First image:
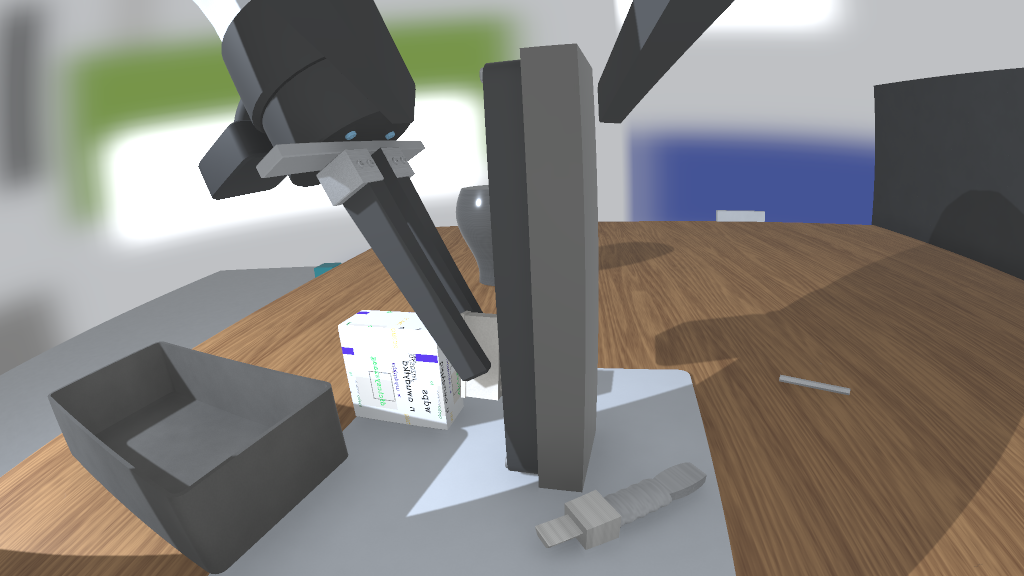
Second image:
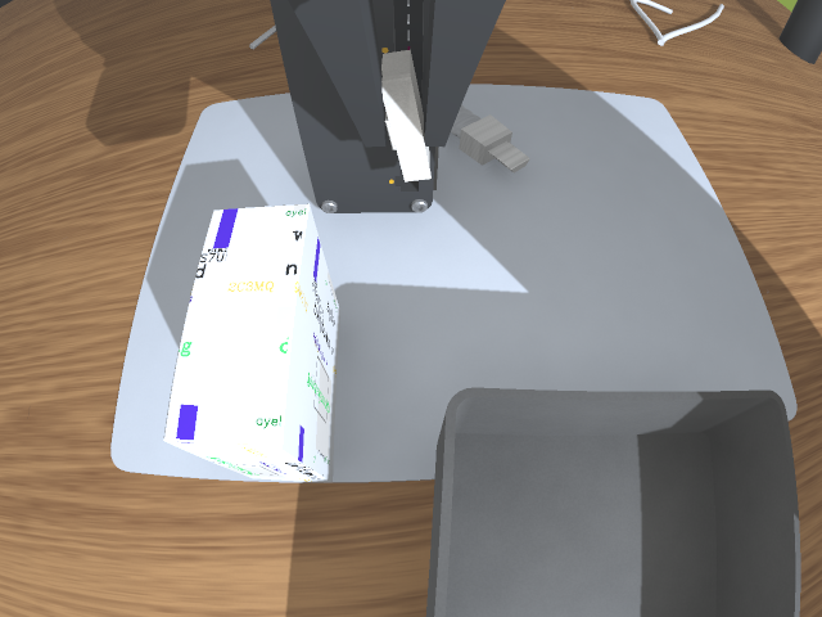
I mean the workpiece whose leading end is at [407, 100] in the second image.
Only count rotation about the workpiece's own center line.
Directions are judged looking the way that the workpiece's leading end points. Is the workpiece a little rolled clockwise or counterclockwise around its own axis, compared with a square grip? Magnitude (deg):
counterclockwise, 10°
